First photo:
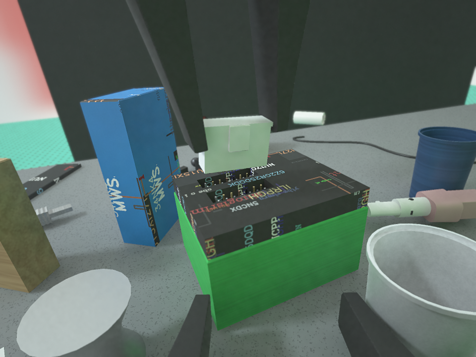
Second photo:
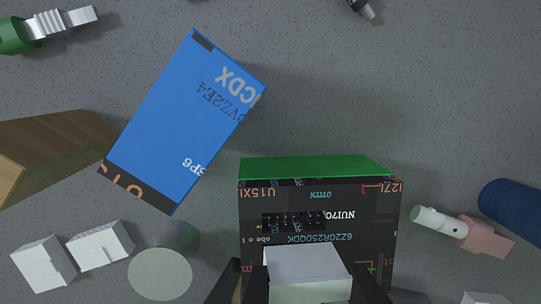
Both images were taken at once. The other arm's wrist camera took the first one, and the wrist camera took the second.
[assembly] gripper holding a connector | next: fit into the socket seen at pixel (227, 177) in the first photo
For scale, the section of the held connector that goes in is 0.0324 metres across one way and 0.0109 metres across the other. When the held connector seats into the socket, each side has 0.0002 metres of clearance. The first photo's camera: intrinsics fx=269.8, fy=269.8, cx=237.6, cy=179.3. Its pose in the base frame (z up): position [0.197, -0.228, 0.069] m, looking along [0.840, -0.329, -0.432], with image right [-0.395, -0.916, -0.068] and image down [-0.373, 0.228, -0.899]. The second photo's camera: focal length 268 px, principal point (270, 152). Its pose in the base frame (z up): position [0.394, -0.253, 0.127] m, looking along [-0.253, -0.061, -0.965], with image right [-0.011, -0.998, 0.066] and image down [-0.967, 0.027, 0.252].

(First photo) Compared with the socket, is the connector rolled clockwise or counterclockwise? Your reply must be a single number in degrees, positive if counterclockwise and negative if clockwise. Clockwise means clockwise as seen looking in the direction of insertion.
-2.1

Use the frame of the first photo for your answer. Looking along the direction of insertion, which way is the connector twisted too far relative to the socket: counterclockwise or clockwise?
clockwise

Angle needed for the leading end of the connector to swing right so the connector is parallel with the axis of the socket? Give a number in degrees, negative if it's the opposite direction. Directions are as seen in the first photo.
6.4

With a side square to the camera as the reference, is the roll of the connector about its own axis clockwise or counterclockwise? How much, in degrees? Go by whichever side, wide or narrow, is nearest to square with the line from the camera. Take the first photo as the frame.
21.4° counterclockwise

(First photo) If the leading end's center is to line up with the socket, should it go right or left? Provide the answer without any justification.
Left

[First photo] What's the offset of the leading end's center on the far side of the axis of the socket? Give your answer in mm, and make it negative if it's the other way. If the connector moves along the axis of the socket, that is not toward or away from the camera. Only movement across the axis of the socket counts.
-9.8

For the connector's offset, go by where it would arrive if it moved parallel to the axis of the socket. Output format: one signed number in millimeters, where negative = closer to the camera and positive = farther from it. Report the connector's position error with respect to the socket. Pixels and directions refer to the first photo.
-9.8

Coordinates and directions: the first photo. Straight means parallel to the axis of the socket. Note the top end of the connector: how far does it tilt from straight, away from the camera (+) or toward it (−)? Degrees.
-3.9°

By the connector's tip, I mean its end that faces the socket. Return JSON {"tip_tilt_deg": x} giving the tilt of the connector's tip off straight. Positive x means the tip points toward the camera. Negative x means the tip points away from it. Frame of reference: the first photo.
{"tip_tilt_deg": -3.9}

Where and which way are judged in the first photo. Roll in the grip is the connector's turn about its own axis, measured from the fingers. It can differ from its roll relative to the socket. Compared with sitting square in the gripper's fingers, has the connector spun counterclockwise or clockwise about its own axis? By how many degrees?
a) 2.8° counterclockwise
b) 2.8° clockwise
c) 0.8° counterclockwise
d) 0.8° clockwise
b
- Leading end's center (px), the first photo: (233, 165)
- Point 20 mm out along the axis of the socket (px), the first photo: (224, 142)
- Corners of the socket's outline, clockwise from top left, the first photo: (196, 180), (250, 167), (258, 174), (202, 188)
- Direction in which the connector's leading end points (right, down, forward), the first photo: [-0.05, 0.87, 0.49]
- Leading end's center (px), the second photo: (297, 253)
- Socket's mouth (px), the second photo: (294, 222)
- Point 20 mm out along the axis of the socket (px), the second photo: (301, 245)
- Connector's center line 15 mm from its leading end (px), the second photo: (305, 277)
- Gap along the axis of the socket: 10.9 mm
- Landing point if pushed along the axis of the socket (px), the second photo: (293, 240)
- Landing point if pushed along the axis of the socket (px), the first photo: (234, 184)
